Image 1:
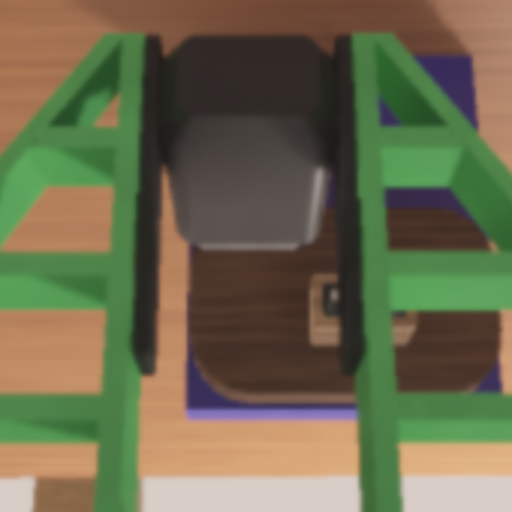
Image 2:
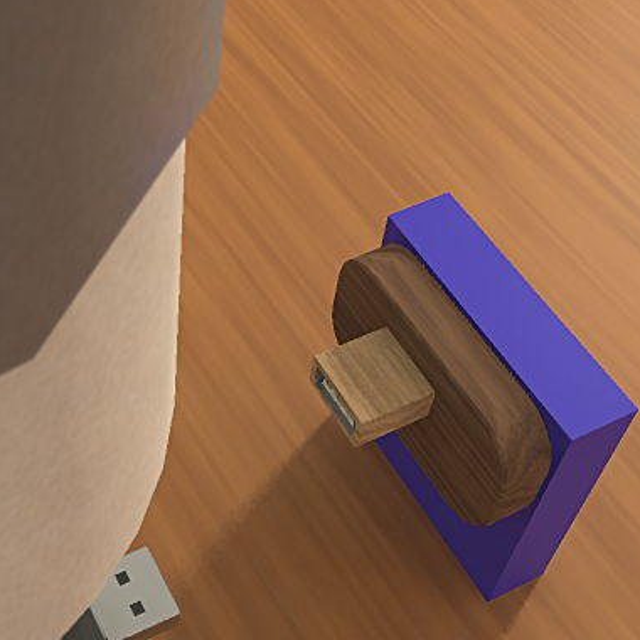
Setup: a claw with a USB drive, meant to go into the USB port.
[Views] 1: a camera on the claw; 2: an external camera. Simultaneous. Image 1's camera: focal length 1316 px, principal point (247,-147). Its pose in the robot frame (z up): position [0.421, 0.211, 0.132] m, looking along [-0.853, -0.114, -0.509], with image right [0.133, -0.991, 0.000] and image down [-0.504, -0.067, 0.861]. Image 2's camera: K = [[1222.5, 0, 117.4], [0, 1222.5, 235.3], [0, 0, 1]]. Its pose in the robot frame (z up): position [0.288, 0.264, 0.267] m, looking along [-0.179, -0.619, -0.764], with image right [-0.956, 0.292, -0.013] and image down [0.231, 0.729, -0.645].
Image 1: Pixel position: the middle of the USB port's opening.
(364,299)
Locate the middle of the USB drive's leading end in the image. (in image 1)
(248,229)
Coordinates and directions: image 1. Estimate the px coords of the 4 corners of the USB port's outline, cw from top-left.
(322,282), (405,282), (407,317), (323,317)
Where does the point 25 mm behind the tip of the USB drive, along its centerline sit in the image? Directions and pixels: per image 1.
(248,167)
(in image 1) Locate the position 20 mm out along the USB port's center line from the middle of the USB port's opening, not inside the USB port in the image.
(374,268)
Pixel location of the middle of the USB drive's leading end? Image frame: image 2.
(163,584)
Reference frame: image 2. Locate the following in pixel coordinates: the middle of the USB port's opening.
(334,401)
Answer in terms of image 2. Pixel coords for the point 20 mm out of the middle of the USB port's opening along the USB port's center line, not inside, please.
(230,445)
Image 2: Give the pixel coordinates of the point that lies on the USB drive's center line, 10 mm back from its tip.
(104,611)
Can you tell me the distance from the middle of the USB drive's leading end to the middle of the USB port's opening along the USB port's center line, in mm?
40.9
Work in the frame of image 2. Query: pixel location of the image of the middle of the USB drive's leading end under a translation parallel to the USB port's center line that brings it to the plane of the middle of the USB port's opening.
(390,481)
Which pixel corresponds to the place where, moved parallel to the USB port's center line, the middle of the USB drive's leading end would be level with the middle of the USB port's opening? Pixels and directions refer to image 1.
(250,301)
